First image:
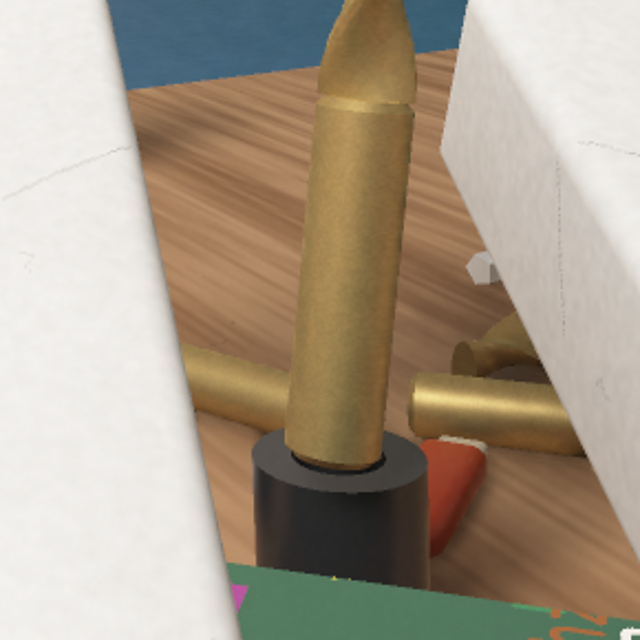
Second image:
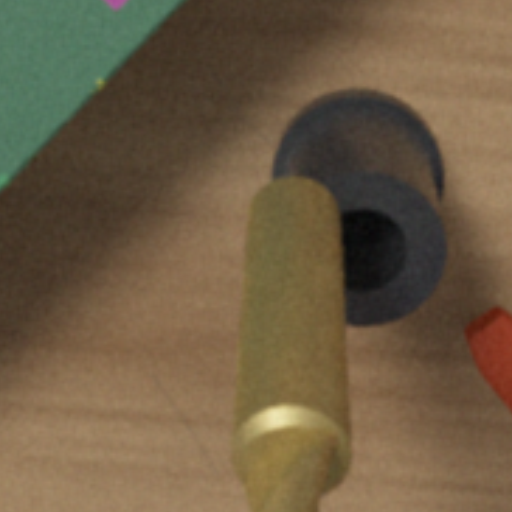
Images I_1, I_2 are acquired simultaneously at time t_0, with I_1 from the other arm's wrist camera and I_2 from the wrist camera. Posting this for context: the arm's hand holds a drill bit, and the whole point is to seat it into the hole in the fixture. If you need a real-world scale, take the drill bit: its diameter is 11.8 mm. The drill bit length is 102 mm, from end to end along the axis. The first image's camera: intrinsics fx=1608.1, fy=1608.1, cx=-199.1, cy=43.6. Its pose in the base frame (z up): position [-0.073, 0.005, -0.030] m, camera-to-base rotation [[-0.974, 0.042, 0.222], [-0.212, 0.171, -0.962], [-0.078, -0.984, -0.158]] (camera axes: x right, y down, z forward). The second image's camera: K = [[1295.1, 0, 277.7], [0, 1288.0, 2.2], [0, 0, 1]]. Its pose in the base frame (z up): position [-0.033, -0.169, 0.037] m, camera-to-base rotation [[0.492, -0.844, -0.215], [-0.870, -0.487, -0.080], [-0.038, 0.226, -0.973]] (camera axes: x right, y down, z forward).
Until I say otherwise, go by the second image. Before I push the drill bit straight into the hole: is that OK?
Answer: No. Swing the drill bit's tail end 9° towards the camera, pivoting on its leading end. Shift the drill bit 9.0 mm right and 7.4 mm away from the camera. Then slide it straight in.
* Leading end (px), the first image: (331, 456)
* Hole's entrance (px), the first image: (338, 456)
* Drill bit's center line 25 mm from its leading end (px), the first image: (349, 264)
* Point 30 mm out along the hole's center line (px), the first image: (332, 240)
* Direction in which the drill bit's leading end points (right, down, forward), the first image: [-0.06, 0.99, 0.09]
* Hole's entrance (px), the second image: (362, 250)
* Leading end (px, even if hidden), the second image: (293, 212)
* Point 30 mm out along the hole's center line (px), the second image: (369, 362)
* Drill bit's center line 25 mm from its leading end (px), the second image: (292, 330)
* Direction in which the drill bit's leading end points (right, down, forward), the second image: [0.01, -0.37, 0.93]
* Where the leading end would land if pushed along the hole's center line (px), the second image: (294, 197)
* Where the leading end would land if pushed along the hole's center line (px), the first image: (332, 493)
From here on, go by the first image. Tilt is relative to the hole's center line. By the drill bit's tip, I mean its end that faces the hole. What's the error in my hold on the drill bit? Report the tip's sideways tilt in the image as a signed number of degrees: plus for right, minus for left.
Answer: -7°
